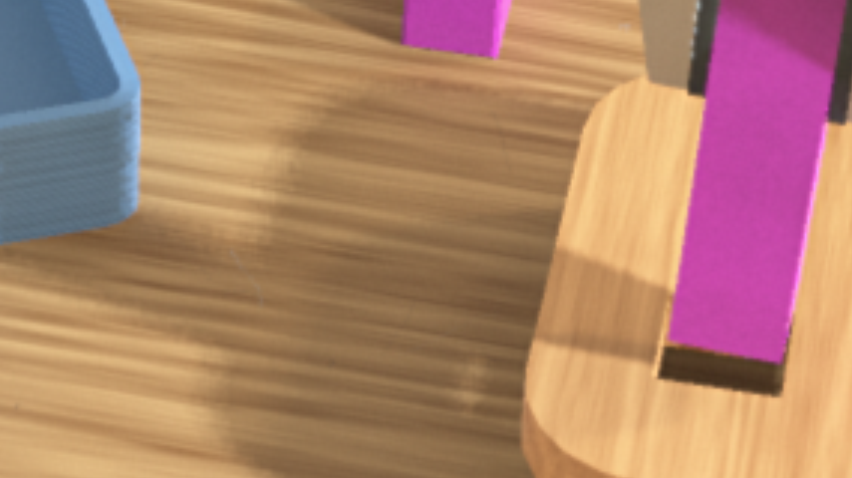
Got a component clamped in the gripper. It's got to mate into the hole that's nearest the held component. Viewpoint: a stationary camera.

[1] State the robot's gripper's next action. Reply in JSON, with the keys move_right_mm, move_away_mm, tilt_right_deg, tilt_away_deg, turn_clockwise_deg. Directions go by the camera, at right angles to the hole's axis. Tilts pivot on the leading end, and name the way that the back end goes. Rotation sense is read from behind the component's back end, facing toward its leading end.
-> {"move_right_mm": -0.6, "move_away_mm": 2.9, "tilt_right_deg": -2, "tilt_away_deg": 2, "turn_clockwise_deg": -2}

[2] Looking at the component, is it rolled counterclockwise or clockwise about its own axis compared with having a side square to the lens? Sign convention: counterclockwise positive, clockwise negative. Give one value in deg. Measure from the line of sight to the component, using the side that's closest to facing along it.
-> -3

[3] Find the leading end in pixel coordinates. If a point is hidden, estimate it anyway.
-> (732, 318)

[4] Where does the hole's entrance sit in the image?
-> (724, 346)

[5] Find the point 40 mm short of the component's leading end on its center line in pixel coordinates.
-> (777, 54)

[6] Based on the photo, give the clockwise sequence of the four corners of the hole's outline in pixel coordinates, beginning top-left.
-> (668, 295), (794, 314), (781, 398), (652, 378)

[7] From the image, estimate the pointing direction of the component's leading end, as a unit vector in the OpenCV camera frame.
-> [-0.10, 0.77, 0.63]

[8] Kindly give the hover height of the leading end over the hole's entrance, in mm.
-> 7.0 mm

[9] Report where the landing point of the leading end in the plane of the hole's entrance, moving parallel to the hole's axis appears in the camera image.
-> (726, 363)

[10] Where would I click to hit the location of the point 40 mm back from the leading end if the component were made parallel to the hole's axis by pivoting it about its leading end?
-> (767, 44)
